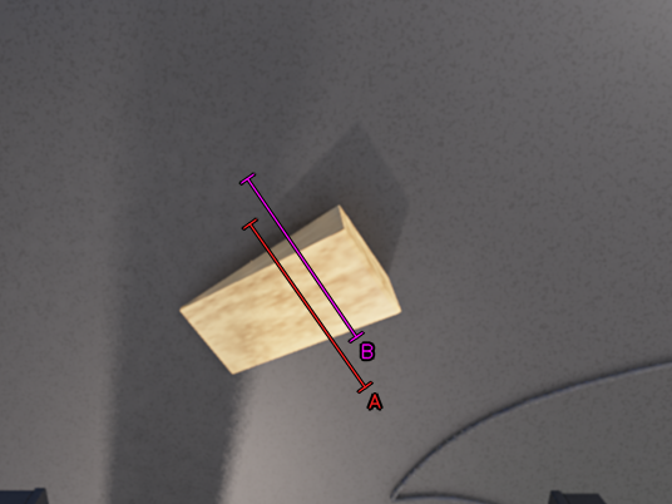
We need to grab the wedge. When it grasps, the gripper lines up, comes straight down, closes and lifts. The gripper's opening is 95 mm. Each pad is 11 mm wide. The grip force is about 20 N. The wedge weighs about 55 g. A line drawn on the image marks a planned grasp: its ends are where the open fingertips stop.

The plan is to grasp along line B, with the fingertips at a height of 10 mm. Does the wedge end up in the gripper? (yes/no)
yes
